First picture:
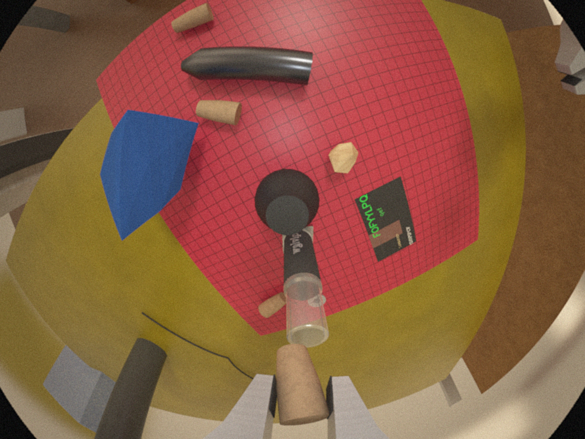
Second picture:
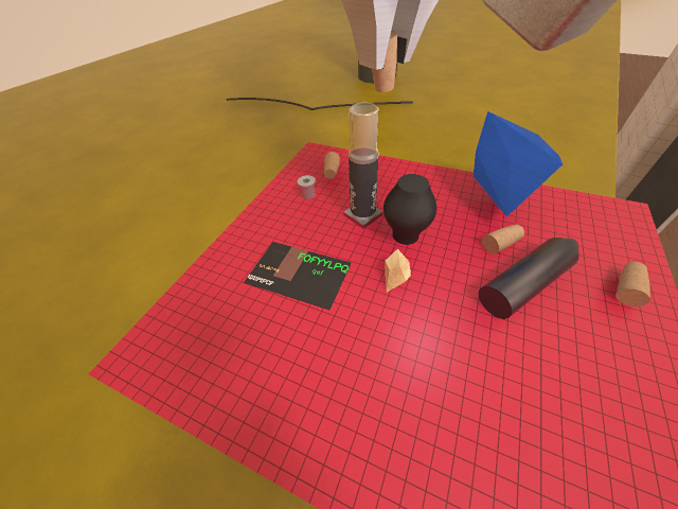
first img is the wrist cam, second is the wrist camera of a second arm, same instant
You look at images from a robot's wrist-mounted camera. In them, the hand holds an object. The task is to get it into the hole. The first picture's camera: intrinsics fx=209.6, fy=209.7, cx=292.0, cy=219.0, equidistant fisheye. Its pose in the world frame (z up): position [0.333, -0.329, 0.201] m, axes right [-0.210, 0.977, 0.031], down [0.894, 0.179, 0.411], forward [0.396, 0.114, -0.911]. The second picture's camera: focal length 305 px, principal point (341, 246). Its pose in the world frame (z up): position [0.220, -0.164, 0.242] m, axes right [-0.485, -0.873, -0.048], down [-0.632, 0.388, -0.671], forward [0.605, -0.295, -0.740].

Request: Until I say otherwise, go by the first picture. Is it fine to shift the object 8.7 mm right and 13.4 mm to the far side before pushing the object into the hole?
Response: Not yet. Swing the object's tail end 7° left, pivoting on its leading end. Then make that move, and guide it straight in.
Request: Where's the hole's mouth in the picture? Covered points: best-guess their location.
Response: (308, 337)
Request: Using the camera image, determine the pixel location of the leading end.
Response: (291, 351)
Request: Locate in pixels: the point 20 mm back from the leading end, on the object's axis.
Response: (298, 389)
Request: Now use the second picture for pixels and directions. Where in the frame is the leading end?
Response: (384, 87)
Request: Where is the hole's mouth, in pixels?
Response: (363, 108)
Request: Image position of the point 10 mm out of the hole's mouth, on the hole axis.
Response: (363, 95)
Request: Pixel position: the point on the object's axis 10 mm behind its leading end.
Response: (384, 74)
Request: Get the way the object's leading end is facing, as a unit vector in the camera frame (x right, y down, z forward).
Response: [0.14, 0.61, 0.78]
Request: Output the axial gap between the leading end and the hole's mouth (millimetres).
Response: 16.3
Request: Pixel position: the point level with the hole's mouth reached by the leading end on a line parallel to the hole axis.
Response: (383, 109)
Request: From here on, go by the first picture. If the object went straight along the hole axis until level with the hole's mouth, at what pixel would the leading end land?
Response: (290, 325)
